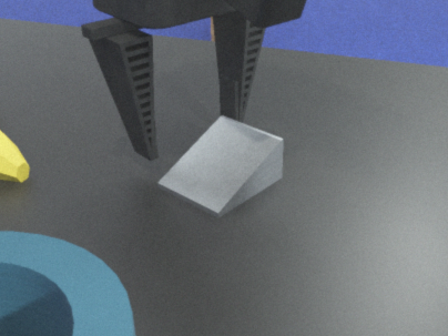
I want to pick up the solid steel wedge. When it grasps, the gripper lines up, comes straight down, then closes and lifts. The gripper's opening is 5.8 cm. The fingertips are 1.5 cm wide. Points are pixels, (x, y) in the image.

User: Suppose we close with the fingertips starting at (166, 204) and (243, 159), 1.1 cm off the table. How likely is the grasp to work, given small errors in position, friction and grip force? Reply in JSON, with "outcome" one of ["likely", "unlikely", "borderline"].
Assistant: {"outcome": "unlikely"}
